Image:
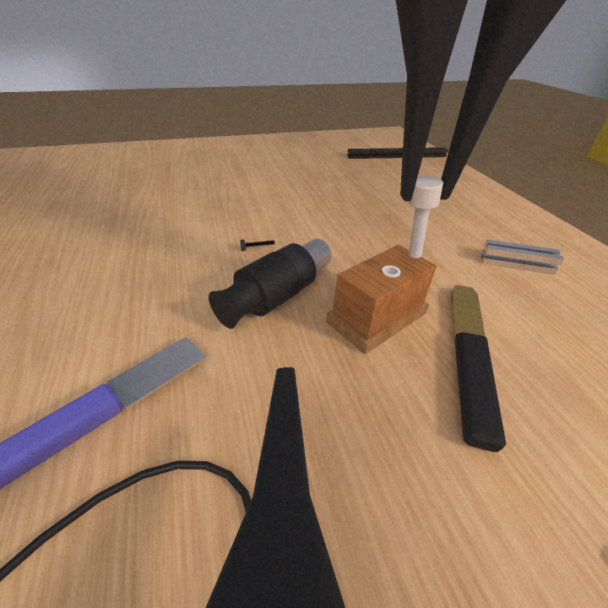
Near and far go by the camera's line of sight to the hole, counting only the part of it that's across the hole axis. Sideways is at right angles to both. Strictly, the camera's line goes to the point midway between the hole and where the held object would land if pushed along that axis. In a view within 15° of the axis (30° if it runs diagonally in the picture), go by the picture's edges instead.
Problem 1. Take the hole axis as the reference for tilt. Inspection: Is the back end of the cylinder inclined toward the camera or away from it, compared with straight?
The back end is inclined 3° toward the camera.

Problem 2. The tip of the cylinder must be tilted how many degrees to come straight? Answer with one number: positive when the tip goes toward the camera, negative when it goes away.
+3°

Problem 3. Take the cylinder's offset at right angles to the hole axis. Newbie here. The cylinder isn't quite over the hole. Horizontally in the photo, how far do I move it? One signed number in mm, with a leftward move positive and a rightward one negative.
+11 mm

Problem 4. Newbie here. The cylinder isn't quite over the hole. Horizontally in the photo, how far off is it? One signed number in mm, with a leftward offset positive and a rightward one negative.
-11 mm

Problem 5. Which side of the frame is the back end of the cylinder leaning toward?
Left
